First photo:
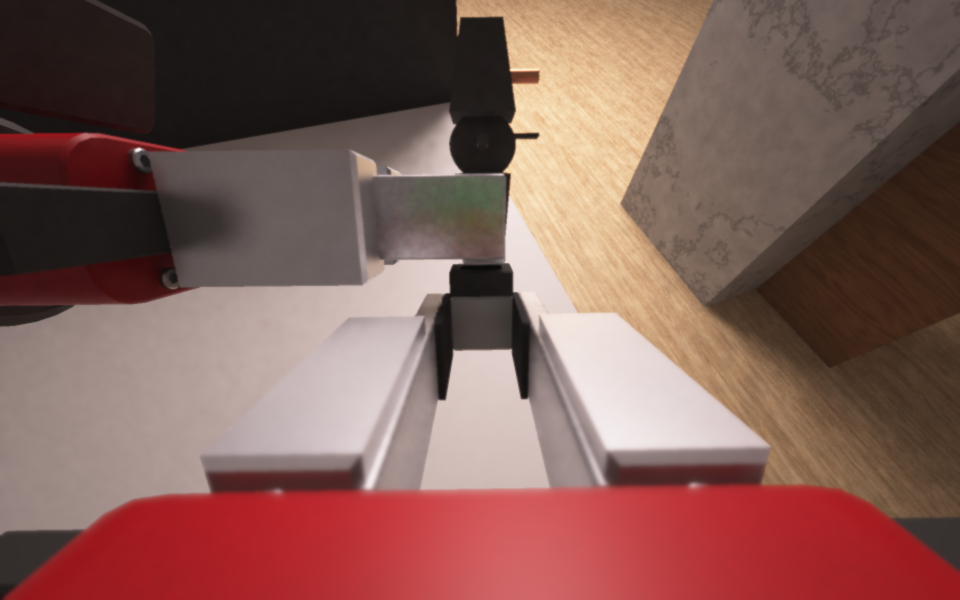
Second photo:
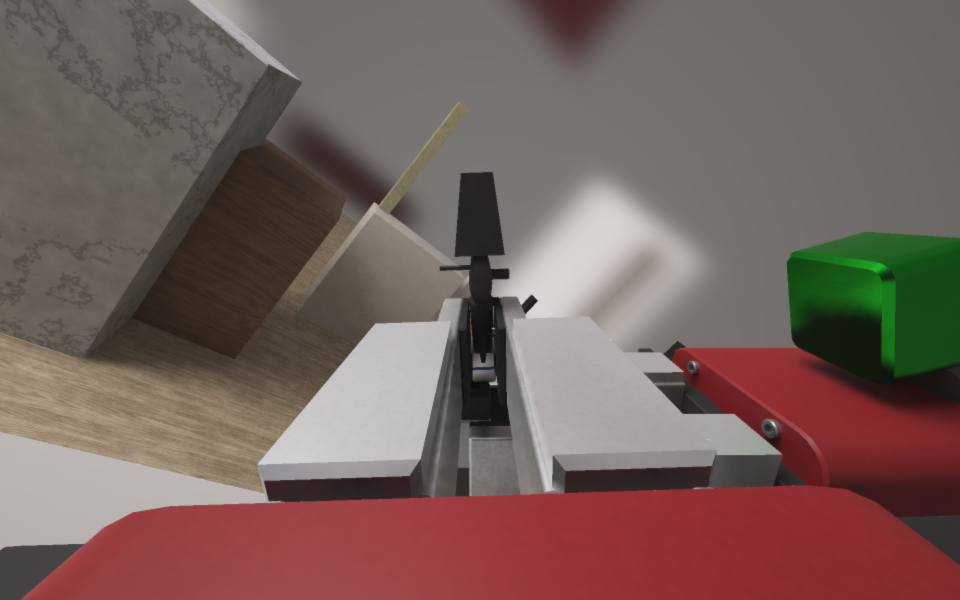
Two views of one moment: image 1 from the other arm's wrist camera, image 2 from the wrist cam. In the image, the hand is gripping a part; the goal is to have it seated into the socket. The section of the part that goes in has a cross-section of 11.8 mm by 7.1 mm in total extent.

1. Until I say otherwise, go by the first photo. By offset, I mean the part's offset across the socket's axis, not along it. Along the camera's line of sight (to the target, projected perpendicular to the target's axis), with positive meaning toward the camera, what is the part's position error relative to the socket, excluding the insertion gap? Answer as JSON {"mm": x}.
{"mm": 4.9}

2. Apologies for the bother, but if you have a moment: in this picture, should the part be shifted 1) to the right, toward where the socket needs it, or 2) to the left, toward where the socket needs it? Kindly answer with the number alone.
2

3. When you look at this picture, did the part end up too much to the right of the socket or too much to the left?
right

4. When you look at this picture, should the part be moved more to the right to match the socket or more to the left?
left

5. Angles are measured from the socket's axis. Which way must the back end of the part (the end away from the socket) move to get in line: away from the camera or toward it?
Toward it

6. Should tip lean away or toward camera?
away
